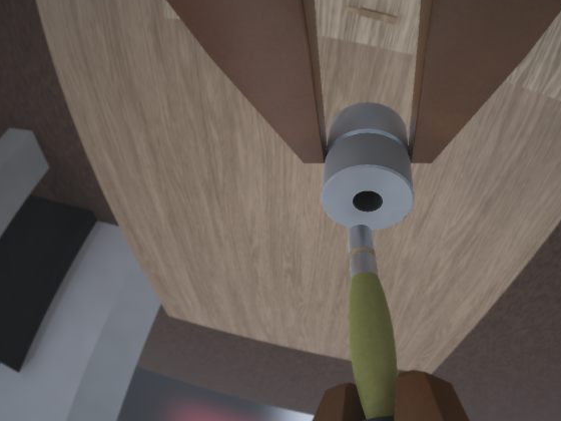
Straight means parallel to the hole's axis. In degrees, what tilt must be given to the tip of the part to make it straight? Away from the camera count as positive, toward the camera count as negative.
-4.7°
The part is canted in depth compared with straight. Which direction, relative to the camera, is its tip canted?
Away from the camera
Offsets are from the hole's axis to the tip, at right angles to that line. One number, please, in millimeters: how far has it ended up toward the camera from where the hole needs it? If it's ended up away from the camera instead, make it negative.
-5.6 mm
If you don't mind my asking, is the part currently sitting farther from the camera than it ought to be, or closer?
farther
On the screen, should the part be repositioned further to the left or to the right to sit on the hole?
It should be repositioned further to the right.
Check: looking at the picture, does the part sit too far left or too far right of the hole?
Too far left
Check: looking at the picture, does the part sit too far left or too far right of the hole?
Too far left
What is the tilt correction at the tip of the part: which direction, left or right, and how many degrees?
Right, 5.2°
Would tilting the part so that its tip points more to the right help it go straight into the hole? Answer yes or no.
yes
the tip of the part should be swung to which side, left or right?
right
